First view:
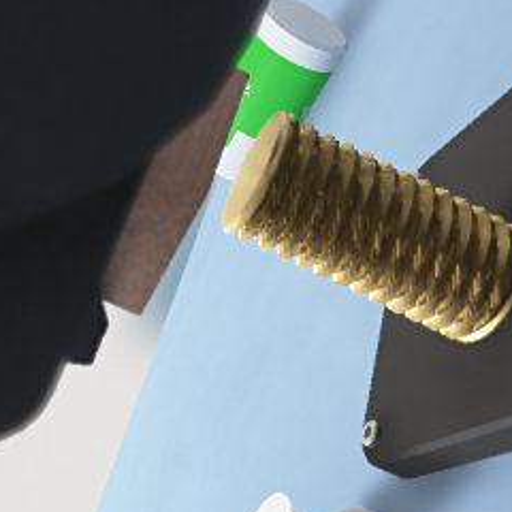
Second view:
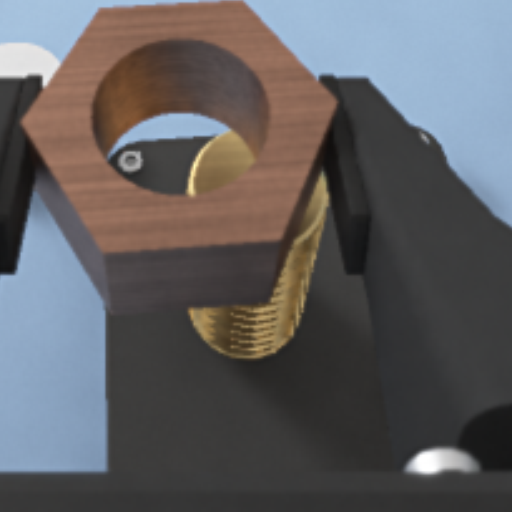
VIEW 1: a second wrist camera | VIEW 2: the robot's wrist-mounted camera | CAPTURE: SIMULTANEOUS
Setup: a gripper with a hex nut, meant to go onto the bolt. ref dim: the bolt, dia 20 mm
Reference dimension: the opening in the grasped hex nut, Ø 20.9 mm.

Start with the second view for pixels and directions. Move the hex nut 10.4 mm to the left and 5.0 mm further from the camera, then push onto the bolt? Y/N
No. That move goes the wrong way. Shift the hex nut 10.4 mm to the right and 5.0 mm further from the camera. Then guide it straight on.
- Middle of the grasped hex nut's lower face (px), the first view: [185, 196]
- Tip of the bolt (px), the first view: [250, 170]
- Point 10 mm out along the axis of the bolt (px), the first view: [188, 140]
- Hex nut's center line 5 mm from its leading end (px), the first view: [150, 179]
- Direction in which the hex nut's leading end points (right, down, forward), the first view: [0.90, 0.41, 0.15]
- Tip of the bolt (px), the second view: [258, 184]
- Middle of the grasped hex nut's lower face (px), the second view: [180, 183]
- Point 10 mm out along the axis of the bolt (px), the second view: [262, 147]
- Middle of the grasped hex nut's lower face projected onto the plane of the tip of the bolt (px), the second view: [180, 212]
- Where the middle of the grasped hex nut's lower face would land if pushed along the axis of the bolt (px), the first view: [239, 221]
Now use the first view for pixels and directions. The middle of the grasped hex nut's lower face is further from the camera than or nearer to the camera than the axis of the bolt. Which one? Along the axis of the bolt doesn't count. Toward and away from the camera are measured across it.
Nearer
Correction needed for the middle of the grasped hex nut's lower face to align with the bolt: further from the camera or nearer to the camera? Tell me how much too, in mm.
9.2 mm further
